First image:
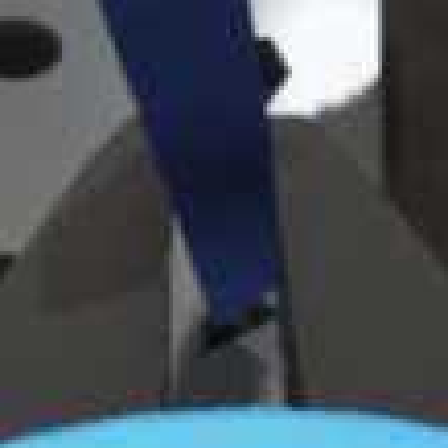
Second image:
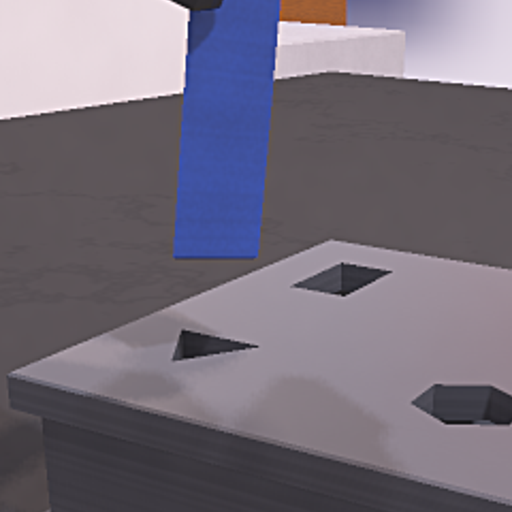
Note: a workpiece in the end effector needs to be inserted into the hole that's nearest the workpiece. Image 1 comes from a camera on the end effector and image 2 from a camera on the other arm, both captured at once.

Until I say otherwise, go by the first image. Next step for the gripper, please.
Tilt the workpiece's tail end 7.6° right, pivoting on its leading end. Roll it 5.4° clockwise, as seen from its tail end. Shift the workpiece 0.8 mm left. Then push it straight in.
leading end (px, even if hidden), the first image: (241,280)
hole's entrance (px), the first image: (232,310)
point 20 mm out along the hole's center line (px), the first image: (236,268)
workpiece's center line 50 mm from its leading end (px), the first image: (198,122)
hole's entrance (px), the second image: (205,345)
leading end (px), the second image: (201,254)
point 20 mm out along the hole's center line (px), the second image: (201,204)
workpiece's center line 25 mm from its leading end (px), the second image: (215,61)
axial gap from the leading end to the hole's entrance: 13.4 mm
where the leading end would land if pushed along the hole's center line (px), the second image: (204,347)
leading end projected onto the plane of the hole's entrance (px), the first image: (237,307)
